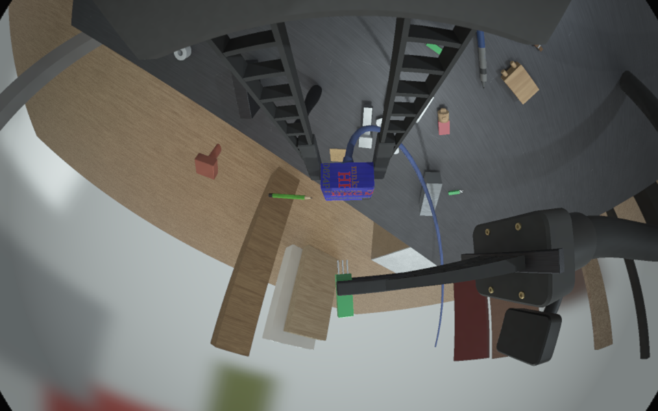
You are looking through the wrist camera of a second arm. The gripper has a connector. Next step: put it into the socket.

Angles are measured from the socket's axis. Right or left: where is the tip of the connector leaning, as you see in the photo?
left
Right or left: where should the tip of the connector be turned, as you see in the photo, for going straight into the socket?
right
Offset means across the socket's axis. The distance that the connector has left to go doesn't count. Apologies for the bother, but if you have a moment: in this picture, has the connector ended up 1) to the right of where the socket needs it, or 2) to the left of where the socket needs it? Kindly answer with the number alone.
2
